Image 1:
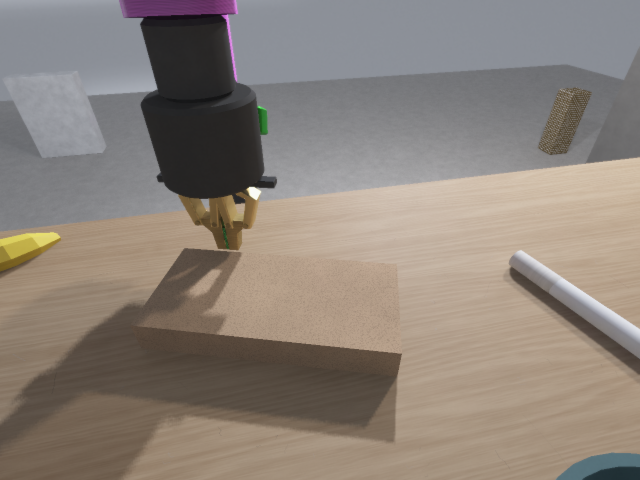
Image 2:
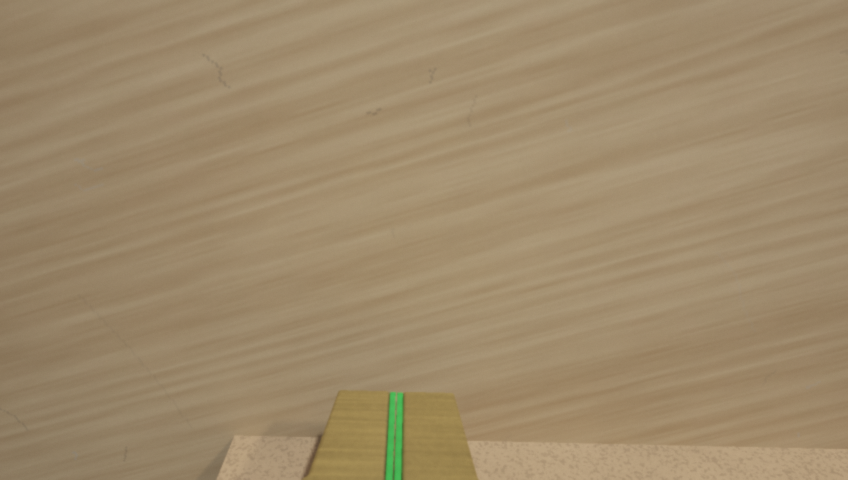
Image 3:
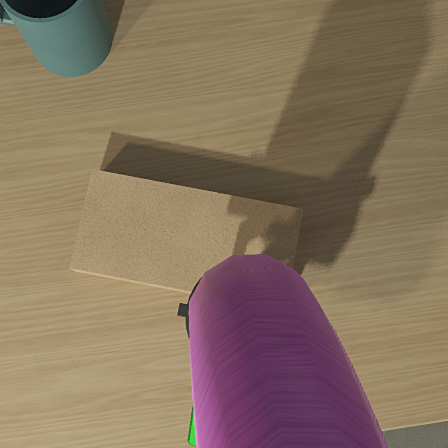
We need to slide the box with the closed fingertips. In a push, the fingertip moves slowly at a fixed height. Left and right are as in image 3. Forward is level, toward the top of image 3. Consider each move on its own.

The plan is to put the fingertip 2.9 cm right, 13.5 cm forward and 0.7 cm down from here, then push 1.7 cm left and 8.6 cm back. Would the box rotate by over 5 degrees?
Yes.

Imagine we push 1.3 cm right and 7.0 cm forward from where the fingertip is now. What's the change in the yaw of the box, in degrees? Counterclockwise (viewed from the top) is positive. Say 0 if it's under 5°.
27

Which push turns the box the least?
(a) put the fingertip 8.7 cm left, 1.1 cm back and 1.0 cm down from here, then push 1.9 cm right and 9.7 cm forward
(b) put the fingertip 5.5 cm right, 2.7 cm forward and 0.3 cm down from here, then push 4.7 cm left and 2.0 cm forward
(b)
